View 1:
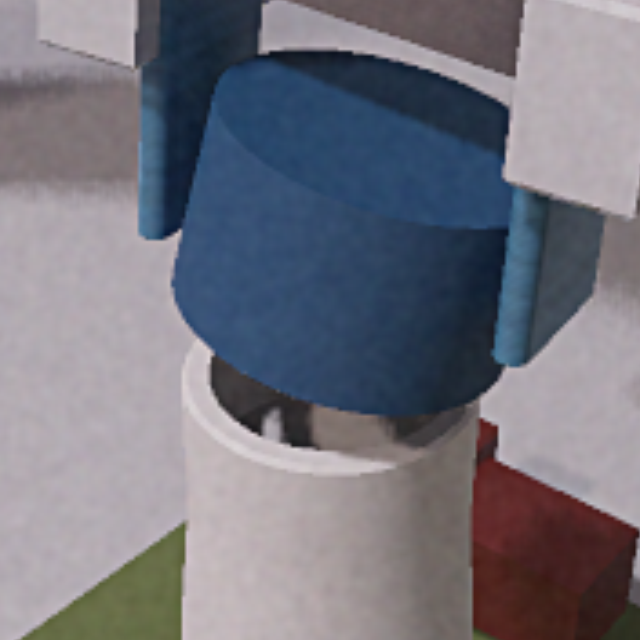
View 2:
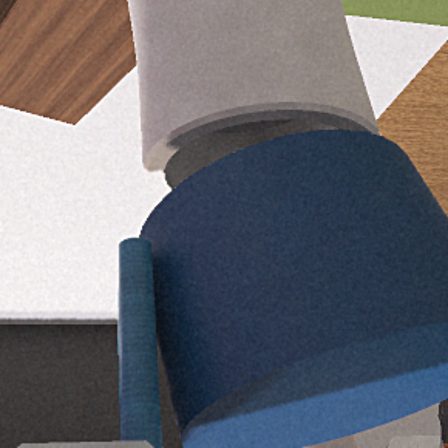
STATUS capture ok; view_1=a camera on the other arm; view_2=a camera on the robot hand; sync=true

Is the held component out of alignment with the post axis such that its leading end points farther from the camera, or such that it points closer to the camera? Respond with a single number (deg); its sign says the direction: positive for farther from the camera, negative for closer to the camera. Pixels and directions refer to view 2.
6.5

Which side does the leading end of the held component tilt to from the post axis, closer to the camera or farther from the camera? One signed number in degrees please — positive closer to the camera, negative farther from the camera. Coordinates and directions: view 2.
-6.5

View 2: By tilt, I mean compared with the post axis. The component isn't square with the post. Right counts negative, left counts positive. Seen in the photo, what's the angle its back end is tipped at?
-11.4°

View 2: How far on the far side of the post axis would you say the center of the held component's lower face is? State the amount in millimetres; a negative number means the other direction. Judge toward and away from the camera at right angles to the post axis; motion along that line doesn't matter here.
-0.8

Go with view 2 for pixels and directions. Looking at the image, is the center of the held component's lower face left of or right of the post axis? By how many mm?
0.8 mm right

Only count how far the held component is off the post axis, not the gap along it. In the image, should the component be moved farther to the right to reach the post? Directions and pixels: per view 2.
No
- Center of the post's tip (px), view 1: [331, 371]
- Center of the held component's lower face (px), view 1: [340, 311]
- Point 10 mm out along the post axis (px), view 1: [333, 306]
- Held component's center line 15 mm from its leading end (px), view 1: [371, 207]
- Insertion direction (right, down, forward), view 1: [-0.05, 0.83, 0.56]
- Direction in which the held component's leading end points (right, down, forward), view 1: [-0.27, 0.83, 0.48]
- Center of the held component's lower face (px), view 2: [274, 219]
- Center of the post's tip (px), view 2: [260, 169]
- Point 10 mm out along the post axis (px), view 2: [270, 228]
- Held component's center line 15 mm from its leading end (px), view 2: [314, 315]
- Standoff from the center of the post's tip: 8.9 mm
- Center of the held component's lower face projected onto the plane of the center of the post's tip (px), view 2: [264, 166]
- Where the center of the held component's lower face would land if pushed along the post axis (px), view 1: [339, 369]

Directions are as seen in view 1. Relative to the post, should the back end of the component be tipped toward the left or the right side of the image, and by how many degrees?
Toward the left side, 12.7 degrees

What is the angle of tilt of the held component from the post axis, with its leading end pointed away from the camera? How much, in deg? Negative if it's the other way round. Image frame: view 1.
-3.5

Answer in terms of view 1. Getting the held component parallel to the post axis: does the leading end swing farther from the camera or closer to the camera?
Farther

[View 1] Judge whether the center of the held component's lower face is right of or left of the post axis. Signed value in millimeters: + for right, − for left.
0.9

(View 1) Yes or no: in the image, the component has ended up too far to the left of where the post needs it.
No
